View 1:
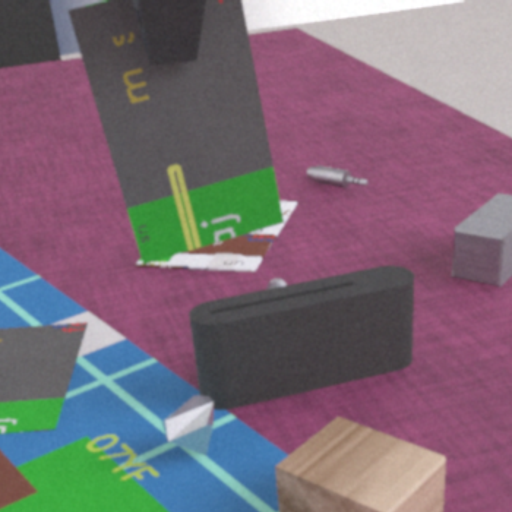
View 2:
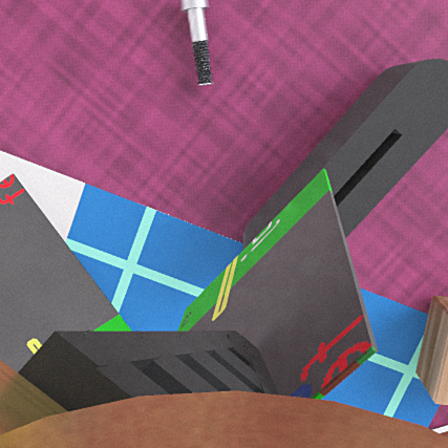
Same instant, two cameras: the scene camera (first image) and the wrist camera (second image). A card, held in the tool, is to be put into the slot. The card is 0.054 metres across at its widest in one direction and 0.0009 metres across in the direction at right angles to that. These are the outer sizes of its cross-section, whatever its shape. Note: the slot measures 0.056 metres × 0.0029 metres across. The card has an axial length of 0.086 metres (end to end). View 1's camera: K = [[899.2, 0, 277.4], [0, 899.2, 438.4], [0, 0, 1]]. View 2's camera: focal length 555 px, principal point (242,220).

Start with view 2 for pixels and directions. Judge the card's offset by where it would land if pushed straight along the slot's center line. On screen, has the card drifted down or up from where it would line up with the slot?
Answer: Down

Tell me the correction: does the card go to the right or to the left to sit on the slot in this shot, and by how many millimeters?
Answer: To the right, 24.2 millimeters

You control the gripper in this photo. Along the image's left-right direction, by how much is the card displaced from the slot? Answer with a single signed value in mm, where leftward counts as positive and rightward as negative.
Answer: +24.2 mm

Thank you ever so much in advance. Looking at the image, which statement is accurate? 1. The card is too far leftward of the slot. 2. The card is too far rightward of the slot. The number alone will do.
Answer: 1

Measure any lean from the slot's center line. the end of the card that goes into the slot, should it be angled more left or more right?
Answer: left

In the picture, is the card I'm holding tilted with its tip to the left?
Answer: No

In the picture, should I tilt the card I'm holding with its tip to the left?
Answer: Yes

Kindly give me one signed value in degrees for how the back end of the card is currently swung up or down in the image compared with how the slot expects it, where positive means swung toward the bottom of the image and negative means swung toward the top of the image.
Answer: +5°

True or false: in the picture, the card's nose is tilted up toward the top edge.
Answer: True

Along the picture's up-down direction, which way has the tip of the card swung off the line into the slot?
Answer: Upward
